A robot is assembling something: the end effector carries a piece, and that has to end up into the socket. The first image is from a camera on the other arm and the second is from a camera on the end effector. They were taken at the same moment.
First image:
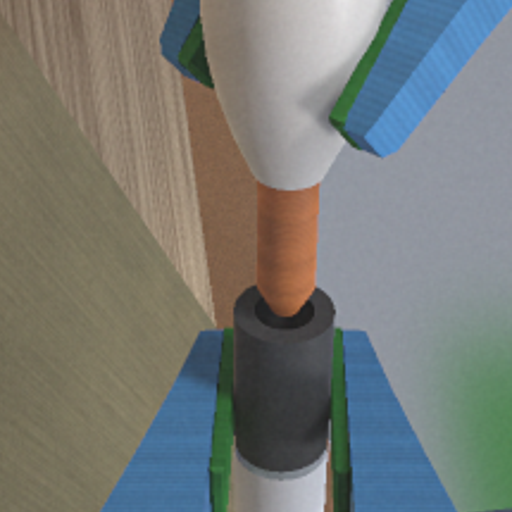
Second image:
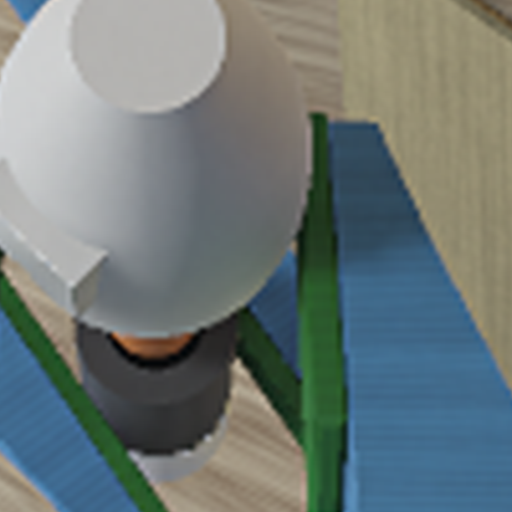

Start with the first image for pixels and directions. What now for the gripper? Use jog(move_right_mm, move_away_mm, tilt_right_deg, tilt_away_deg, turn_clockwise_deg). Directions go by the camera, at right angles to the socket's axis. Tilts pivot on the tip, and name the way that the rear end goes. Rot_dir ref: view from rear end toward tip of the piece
jog(-0.1, 0.1, 0, 0, 0)
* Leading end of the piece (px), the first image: (285, 307)
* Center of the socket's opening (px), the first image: (284, 310)
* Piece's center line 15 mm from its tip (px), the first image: (289, 151)
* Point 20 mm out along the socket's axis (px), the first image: (290, 96)
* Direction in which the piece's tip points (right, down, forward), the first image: [-0.03, 0.84, 0.54]
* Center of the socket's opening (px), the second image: (155, 321)
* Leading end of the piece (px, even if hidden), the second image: (153, 319)
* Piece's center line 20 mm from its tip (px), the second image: (151, 214)
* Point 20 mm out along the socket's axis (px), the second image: (152, 216)
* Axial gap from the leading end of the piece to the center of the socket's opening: 0.3 mm
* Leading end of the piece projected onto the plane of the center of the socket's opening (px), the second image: (153, 320)
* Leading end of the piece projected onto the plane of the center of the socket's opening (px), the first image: (285, 310)
